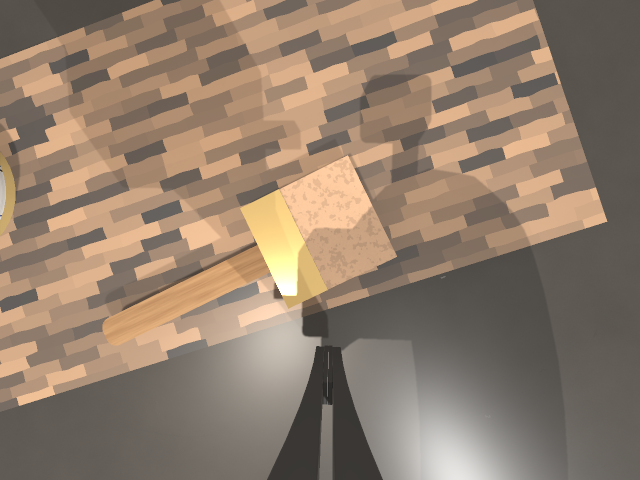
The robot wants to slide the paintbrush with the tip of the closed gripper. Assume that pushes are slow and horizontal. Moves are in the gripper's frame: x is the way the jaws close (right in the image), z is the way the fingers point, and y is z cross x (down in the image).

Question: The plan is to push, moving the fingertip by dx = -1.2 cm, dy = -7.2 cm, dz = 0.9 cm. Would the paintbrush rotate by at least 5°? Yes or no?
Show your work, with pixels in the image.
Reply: The push goes from (328, 354) to (311, 234).
In the image, it goes mostly up.
The center of mass is at (273, 254).
The push's line passes right of the center of mass.
Pushing up, right of the center of mass, turns it counterclockwise.
Answer: Yes

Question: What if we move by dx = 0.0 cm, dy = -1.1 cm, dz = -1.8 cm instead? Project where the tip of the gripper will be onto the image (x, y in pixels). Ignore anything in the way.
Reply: (328, 356)
